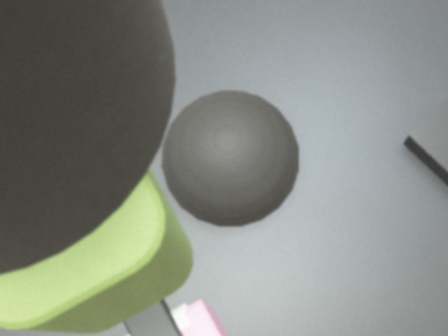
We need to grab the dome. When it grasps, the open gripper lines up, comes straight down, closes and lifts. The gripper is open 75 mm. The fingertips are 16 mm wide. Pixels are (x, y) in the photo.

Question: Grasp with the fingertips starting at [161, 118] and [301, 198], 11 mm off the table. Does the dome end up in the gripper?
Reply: Yes.
